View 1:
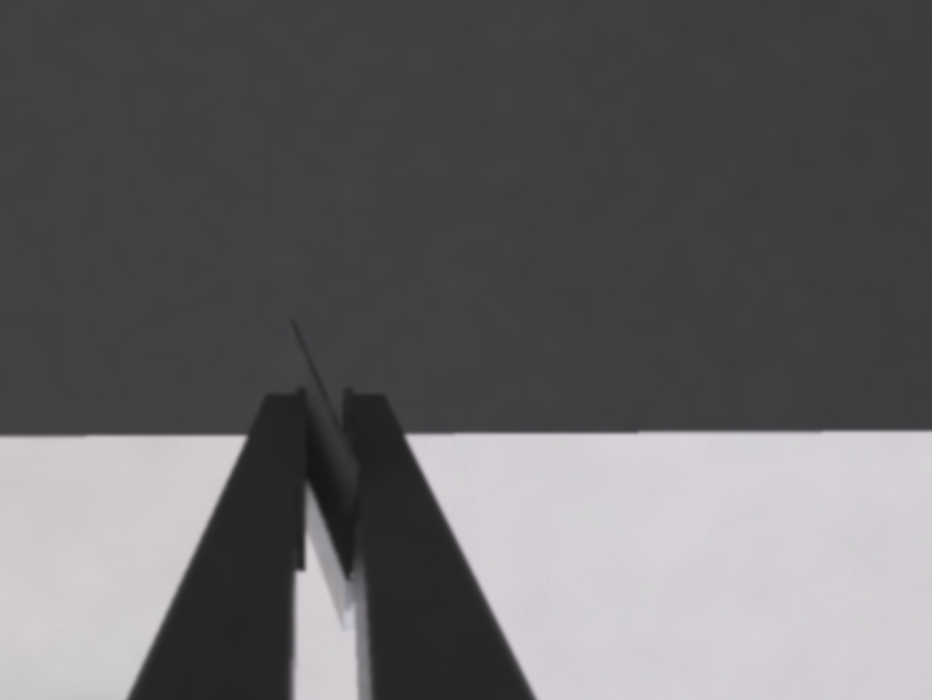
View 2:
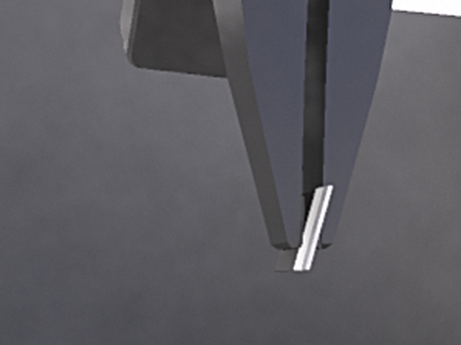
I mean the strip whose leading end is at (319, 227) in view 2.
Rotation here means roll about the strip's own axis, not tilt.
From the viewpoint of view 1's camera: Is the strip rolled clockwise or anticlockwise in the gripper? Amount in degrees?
16° anticlockwise

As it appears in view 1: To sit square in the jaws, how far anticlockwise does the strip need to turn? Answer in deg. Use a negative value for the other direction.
-16

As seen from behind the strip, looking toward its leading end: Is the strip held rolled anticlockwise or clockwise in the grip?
anticlockwise

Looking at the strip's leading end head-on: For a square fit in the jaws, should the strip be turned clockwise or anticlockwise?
anticlockwise
